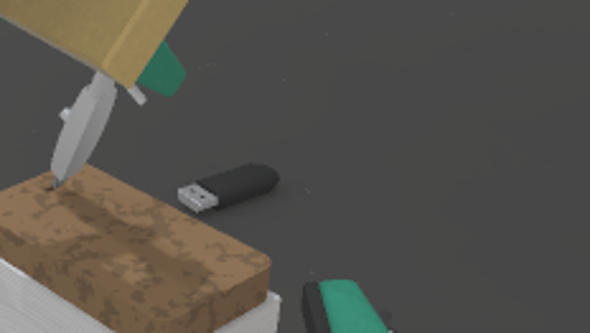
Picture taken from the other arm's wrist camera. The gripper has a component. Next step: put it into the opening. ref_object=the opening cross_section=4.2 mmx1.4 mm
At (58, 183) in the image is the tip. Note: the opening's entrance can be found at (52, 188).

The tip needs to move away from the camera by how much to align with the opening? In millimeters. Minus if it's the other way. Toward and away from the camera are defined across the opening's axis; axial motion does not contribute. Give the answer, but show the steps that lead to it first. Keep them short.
Tip at (58, 183), opening at (52, 188)
Gap along the axis ≈ 1.6 mm
Pushed straight in, it lands at (58, 190)
Its miss has a component of 1.9 px toward the camera
Scale that way ≈ 2.09 px/mm
Offset = 1.9 / 2.09 = 0.9 mm
=> 0.9
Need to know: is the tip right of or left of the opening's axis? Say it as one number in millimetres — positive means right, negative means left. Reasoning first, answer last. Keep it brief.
Tip at (58, 183), opening at (52, 188)
Gap along the axis ≈ 1.6 mm
Pushed straight in, it lands at (58, 190)
Its miss has a component of 6.8 px right
Scale that way ≈ 4.33 px/mm
Offset = 6.8 / 4.33 = 1.6 mm
=> 1.6
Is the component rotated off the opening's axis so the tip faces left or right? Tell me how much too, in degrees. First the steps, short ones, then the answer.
Tip at (58, 183)
30 mm back along its center line: (89, 113)
If it were straight, that would be at (58, 60)
The difference has a component of 30.2 px right
At about 4.79 px/mm, that's 30.2 / 4.79 = 6.3 mm
Its top leans asin(6.3 / 30) = 12° that way, so its tip points left
=> Left, 12°
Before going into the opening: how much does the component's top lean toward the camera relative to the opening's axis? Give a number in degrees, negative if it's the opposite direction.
33
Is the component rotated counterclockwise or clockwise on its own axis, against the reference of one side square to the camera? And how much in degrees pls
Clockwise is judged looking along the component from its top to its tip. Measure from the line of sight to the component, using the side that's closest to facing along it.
Unclear from this view: somewhere between 71° clockwise and 3° clockwise. I'd look again from closer, or from another side.
